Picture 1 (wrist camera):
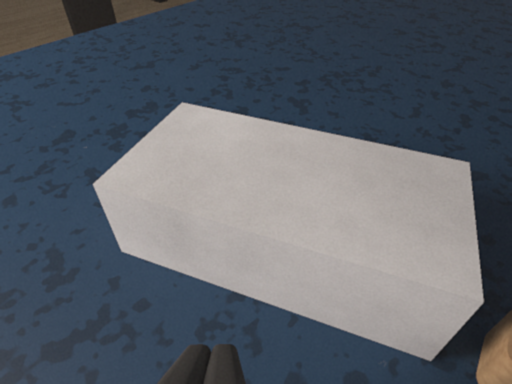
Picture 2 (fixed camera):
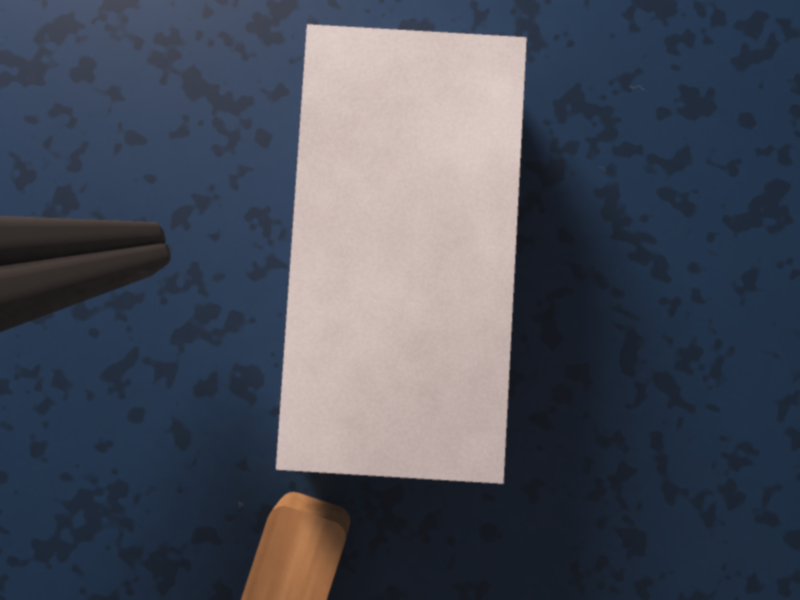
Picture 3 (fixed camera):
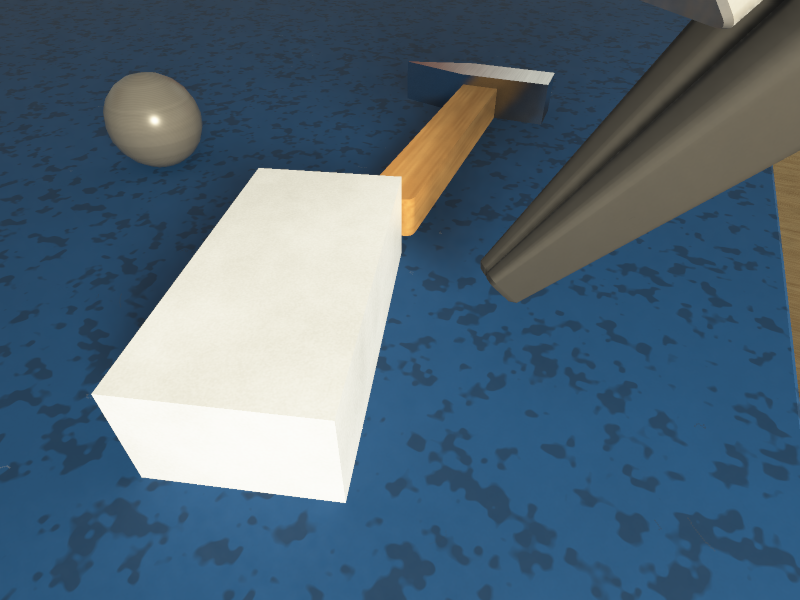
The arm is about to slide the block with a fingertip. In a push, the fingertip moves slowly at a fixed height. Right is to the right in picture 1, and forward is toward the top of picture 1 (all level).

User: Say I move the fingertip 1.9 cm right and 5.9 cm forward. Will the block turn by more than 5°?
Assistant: No.

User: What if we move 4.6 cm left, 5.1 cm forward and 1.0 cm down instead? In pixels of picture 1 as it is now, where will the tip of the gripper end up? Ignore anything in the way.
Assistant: [105, 238]

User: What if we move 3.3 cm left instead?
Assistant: [80, 373]

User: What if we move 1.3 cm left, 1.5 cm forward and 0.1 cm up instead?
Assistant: [169, 314]

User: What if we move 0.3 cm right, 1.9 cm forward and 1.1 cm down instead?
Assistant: [230, 320]

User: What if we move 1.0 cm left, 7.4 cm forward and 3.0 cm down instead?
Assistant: [210, 227]
